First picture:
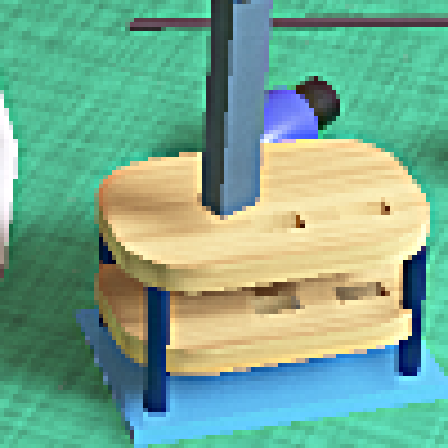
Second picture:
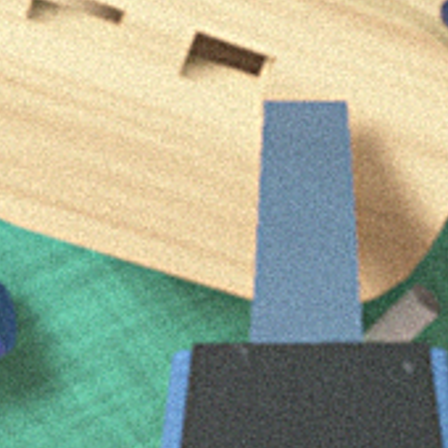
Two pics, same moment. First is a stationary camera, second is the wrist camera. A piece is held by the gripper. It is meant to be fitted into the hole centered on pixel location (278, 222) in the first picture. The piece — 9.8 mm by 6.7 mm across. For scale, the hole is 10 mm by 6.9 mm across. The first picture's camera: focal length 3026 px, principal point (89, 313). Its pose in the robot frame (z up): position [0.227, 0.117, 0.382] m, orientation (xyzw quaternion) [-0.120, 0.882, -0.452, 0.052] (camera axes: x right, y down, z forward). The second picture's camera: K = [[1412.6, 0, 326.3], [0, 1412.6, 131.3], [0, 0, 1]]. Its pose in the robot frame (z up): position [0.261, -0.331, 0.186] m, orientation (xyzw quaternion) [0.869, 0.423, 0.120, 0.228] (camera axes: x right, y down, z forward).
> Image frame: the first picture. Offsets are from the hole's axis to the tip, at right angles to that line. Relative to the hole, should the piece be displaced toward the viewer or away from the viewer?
Away from the viewer

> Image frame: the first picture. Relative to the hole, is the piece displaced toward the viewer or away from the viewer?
Toward the viewer

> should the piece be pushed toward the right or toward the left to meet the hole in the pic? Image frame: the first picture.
toward the right

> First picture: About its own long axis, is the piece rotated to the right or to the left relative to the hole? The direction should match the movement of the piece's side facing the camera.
Right

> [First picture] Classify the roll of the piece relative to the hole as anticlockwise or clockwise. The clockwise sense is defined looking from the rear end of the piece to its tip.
Anticlockwise

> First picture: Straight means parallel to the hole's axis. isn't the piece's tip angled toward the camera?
no

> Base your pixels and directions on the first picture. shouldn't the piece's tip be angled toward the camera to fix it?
yes

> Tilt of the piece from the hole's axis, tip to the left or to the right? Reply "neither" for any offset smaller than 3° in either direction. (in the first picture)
neither

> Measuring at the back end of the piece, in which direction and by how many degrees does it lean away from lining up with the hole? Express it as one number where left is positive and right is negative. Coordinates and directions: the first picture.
-2°

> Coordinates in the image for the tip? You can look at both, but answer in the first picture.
(229, 203)

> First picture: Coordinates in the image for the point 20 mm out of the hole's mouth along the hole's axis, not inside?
(280, 135)

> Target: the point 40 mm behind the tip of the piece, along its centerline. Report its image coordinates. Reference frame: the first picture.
(240, 32)

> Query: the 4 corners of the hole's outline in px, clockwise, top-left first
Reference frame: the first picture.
(249, 217), (296, 210), (307, 227), (259, 233)

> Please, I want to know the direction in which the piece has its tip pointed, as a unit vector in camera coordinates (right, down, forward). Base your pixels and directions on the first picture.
[-0.03, 0.80, 0.59]

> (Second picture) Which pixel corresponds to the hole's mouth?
(226, 67)

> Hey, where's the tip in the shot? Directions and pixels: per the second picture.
(305, 125)

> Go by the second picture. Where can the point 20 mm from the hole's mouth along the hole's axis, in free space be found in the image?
(213, 165)

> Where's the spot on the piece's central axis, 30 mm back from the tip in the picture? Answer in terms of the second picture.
(306, 274)

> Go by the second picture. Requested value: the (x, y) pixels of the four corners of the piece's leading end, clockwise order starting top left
(262, 100), (348, 99), (347, 150), (264, 150)

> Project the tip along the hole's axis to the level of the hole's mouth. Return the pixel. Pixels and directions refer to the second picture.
(306, 99)

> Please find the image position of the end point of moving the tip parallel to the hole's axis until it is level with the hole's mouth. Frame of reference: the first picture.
(228, 227)

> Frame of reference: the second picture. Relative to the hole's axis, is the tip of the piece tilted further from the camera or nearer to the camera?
Further

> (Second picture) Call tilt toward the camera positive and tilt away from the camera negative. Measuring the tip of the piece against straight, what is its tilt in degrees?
-5°
